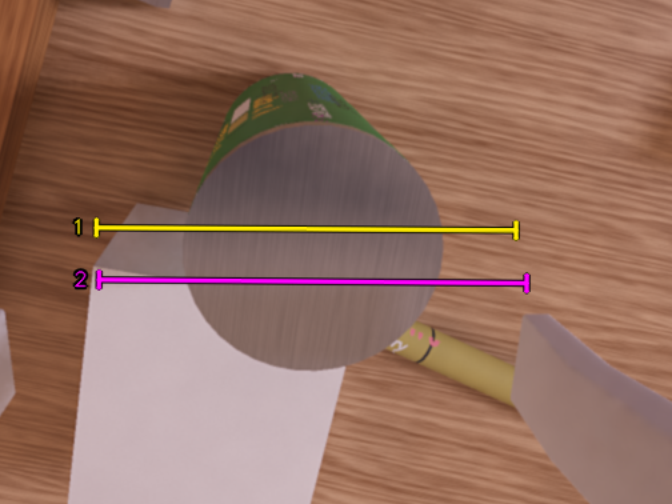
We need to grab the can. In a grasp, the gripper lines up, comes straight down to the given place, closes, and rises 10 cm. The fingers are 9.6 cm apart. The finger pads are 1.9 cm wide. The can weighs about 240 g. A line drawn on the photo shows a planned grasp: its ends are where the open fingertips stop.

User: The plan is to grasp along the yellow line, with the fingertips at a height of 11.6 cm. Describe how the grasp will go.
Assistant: It's held firmly, and lifts cleanly.
